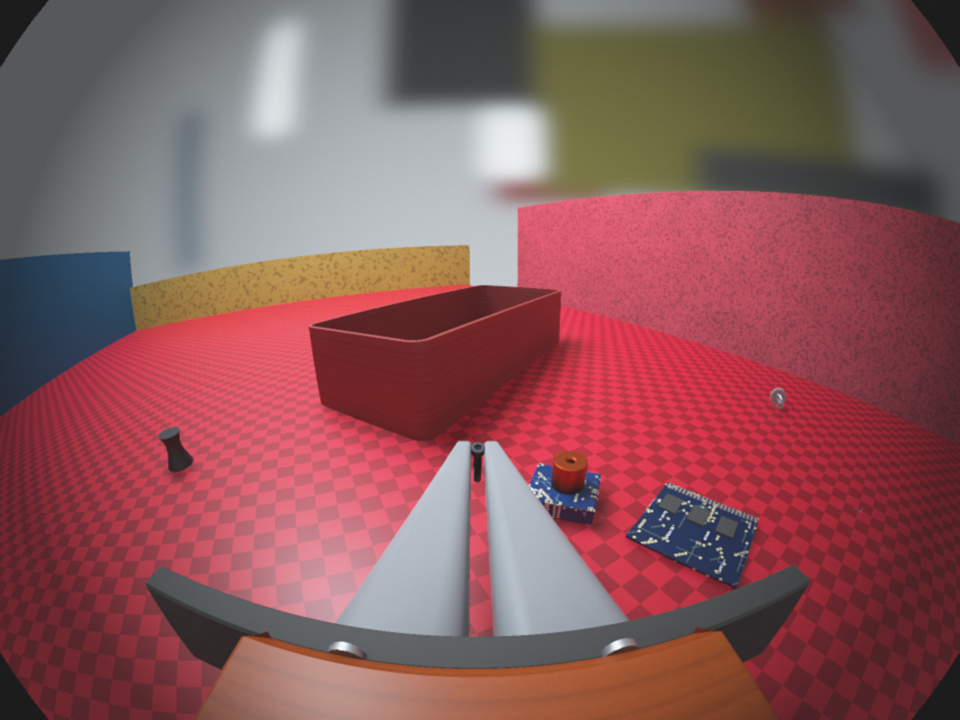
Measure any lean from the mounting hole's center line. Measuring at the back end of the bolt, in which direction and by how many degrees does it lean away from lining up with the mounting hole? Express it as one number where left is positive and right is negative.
-5°
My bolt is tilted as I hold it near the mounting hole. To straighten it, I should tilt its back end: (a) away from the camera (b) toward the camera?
a
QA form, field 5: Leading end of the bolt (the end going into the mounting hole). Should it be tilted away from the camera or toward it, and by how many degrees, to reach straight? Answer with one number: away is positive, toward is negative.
-19°
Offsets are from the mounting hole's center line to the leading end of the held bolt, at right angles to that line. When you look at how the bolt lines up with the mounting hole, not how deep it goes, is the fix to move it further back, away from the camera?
Yes
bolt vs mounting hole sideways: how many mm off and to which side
35.0 mm, left
